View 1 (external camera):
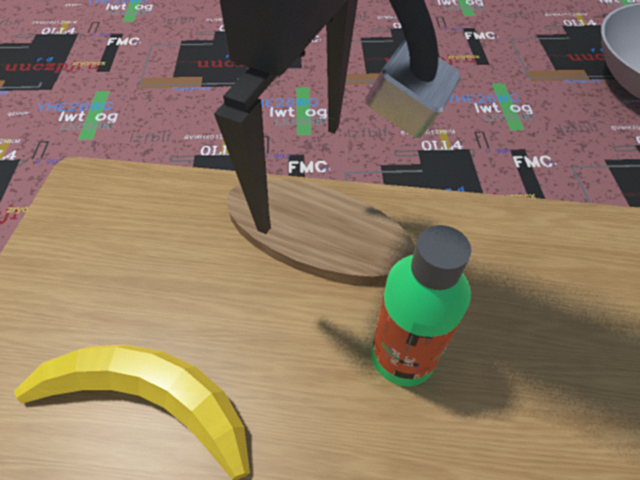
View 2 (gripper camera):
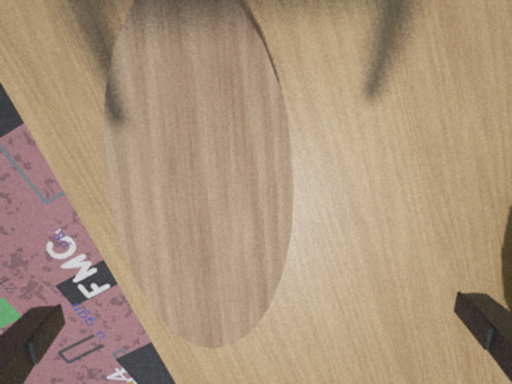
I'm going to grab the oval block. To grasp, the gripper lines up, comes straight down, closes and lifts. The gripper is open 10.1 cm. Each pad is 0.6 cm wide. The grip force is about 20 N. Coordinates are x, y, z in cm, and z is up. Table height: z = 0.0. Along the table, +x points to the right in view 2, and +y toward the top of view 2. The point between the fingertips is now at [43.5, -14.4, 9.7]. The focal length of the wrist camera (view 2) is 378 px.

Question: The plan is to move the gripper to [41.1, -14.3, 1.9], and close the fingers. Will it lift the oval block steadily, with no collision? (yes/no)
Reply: no

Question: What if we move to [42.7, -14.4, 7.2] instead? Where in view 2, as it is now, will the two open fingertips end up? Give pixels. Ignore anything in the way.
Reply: [73, 262] and [388, 253]

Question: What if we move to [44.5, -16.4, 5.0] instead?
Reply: [153, 276] and [410, 268]
